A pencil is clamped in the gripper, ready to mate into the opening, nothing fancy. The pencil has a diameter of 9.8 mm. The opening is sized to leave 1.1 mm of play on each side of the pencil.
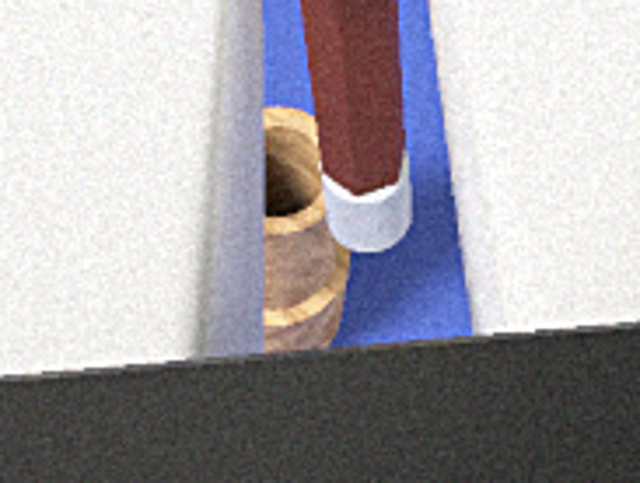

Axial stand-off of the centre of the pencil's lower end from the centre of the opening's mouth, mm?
4.7 mm
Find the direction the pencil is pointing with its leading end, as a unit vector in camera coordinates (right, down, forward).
[0.05, 0.67, 0.74]
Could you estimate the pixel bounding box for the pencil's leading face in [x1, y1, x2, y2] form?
[336, 188, 403, 248]
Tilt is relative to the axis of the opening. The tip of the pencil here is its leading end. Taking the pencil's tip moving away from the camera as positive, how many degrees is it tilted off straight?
-4°
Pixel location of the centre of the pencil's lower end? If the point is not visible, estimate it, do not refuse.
(369, 218)
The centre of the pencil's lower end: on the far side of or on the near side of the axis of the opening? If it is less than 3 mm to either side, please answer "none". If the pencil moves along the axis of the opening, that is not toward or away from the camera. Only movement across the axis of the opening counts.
near side
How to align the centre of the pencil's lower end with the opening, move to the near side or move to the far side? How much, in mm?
far side, 7.4 mm
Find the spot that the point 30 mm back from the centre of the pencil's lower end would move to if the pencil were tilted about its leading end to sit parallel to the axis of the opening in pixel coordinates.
(391, 92)
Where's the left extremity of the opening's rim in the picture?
(228, 160)
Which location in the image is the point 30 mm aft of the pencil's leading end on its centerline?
(356, 72)
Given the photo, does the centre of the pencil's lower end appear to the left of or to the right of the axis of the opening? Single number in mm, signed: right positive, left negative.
11.5
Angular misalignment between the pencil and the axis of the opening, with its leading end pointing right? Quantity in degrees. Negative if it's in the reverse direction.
7
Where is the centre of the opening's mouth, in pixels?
(277, 166)
